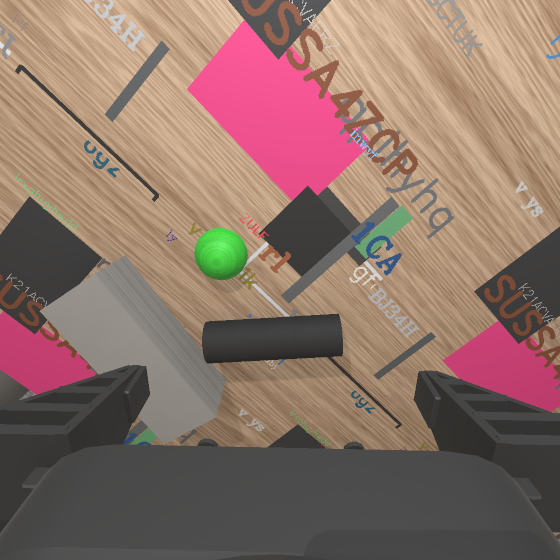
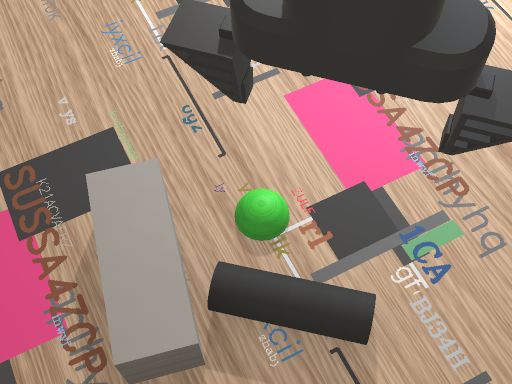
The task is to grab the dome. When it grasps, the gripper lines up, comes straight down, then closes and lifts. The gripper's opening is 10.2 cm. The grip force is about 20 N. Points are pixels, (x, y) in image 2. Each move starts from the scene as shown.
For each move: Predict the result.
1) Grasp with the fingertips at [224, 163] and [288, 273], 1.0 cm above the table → A finger hits the rod on the way in.
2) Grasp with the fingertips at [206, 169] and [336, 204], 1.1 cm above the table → It slips out as the fingers close.
